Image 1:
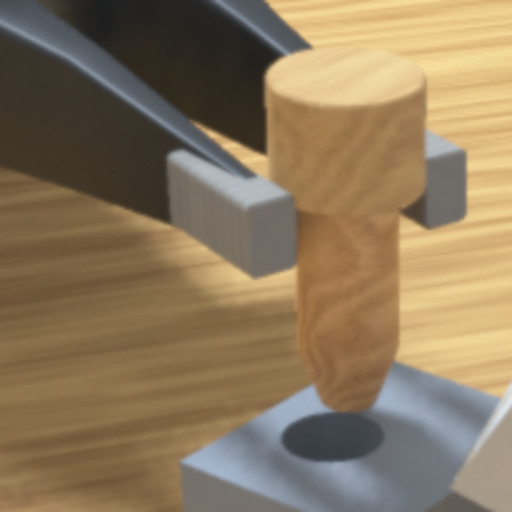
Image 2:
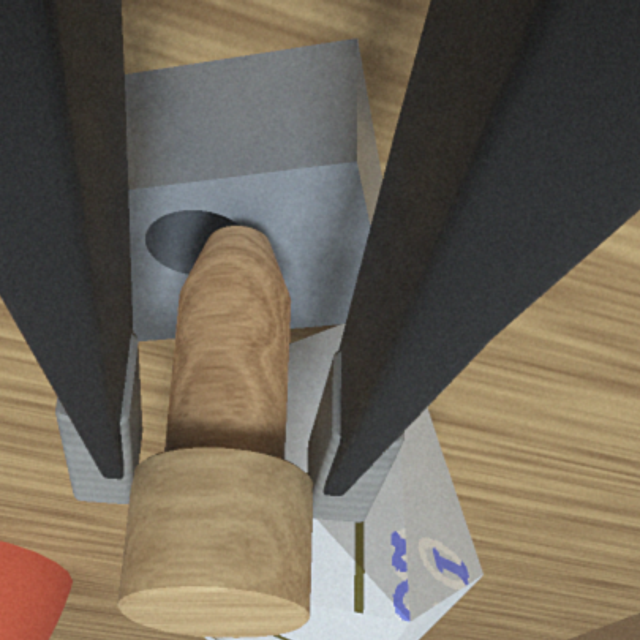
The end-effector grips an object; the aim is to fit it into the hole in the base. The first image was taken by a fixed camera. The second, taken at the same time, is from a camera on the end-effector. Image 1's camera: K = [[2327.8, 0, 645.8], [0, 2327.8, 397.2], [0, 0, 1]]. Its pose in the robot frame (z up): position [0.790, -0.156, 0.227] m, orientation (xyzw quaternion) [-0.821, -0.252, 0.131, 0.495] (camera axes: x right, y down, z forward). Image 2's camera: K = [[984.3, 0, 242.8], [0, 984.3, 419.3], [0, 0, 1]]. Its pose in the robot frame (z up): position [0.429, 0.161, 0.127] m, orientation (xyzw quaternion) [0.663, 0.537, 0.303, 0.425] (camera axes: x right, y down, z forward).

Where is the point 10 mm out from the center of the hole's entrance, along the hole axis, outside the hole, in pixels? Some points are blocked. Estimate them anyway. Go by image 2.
(193, 293)

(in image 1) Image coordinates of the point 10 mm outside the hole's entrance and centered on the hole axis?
(331, 386)

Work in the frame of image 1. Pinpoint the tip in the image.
(348, 397)

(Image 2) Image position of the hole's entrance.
(198, 244)

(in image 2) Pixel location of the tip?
(239, 245)

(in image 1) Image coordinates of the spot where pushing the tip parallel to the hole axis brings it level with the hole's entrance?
(349, 414)

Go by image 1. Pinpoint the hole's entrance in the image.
(332, 436)

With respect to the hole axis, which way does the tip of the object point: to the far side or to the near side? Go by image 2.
near side

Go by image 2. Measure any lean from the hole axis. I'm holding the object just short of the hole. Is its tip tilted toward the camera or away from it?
Toward the camera.

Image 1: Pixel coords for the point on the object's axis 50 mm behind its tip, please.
(347, 138)

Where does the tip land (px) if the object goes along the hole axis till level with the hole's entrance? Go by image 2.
(240, 228)

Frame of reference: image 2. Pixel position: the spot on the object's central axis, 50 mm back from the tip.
(219, 537)

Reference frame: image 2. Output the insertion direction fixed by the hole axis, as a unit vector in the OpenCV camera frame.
[0.05, -0.89, 0.46]

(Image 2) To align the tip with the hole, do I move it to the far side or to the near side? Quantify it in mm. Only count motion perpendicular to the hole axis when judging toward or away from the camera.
far side, 5.3 mm

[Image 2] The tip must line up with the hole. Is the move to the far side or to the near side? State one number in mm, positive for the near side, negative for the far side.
-5.3
